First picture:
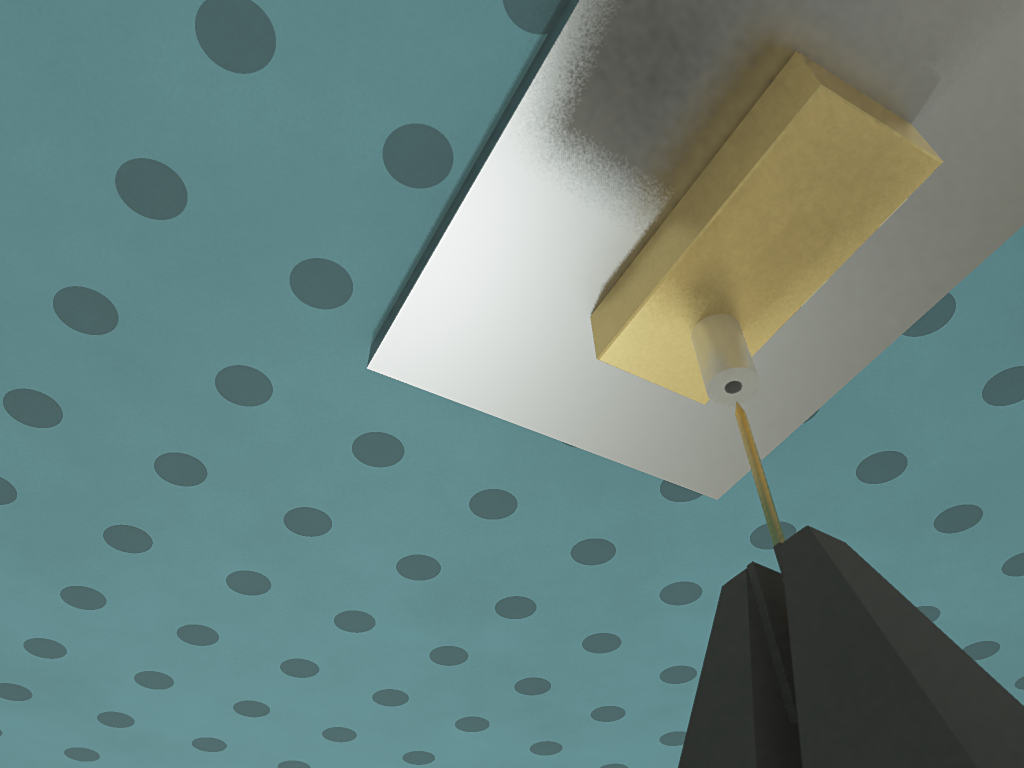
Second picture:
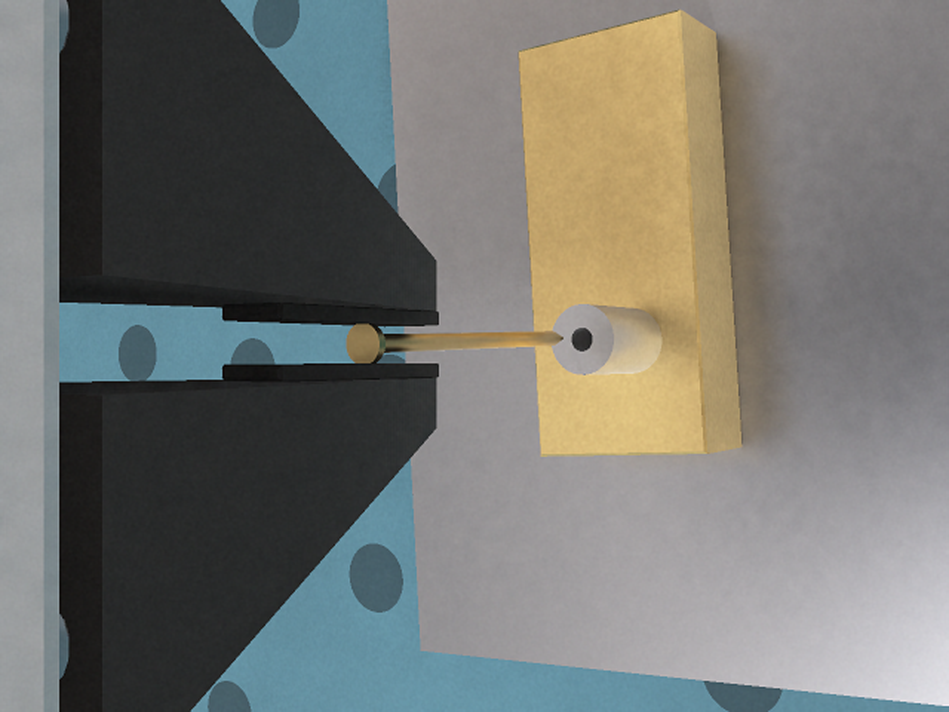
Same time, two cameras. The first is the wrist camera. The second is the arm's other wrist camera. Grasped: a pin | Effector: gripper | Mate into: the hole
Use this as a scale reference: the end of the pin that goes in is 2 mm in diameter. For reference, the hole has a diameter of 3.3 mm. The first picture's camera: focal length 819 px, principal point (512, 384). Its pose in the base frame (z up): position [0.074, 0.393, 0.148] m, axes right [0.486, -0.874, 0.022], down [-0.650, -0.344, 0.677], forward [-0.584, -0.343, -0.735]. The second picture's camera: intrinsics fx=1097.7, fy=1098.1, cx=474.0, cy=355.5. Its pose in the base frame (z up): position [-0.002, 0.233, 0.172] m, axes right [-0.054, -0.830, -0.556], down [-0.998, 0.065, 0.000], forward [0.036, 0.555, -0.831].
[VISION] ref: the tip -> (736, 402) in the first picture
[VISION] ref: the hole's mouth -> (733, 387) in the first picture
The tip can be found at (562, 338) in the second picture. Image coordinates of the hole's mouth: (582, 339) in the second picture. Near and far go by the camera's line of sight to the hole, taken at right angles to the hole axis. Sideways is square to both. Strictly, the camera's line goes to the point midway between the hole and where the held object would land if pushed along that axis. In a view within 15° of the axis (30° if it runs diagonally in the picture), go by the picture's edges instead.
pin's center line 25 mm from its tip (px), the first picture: (770, 515)
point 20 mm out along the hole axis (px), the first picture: (759, 468)
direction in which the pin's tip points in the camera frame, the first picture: [-0.02, -0.70, 0.71]
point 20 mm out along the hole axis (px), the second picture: (504, 337)
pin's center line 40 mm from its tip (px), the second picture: (380, 343)
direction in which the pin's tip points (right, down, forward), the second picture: [0.54, -0.03, 0.84]
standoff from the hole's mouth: 4.4 mm
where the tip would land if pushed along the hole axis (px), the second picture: (578, 338)
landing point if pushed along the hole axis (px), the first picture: (731, 385)
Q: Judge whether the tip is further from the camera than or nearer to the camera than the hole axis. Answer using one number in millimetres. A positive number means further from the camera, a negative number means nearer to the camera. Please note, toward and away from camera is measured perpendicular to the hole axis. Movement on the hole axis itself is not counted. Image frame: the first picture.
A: -0.5
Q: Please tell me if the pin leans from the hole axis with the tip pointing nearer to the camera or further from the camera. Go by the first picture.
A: nearer
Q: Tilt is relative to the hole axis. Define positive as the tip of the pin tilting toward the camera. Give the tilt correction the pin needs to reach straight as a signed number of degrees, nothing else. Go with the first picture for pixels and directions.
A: -2
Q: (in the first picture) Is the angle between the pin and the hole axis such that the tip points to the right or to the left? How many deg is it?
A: right, 1°
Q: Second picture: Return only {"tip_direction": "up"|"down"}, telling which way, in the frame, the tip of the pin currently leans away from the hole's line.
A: {"tip_direction": "up"}
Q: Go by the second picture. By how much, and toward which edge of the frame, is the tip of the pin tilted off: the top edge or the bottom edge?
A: 2° toward the top edge
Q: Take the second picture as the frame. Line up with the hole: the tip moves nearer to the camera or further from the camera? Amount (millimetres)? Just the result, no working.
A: nearer, 0.6 mm
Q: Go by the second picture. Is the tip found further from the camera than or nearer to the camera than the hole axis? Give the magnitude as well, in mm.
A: further, 0.6 mm
